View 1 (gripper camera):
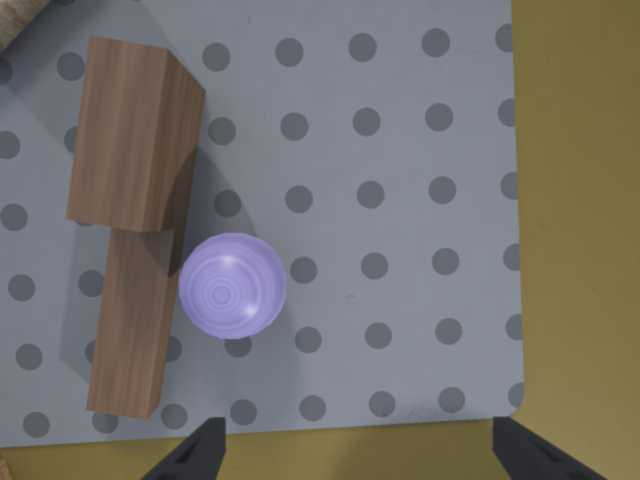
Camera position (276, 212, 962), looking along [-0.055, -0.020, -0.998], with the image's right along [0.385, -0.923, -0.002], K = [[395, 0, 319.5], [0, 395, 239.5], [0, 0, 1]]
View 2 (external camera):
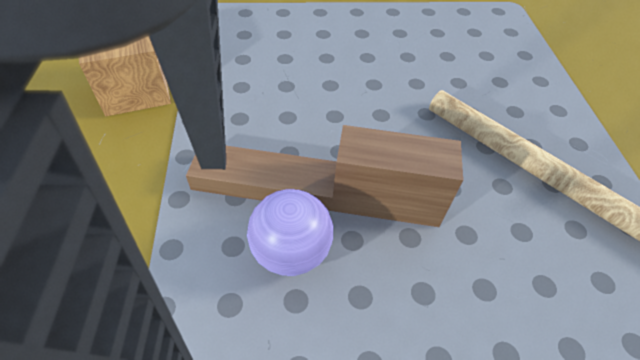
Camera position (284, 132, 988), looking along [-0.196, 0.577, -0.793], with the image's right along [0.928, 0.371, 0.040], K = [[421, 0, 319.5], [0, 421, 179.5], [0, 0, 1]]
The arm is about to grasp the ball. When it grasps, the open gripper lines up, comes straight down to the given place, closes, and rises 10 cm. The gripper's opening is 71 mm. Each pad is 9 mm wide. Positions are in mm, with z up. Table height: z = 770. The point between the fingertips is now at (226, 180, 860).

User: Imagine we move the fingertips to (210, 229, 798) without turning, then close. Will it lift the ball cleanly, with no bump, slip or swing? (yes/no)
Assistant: no
